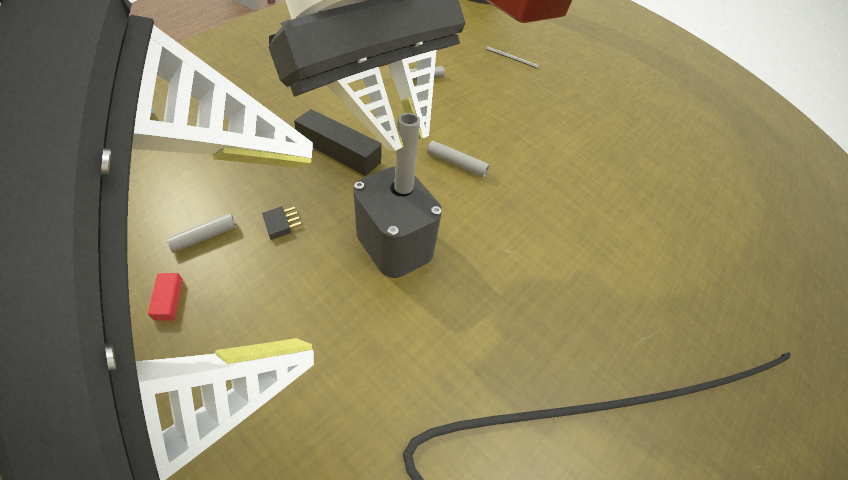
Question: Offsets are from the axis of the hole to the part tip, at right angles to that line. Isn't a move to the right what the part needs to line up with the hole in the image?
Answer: No
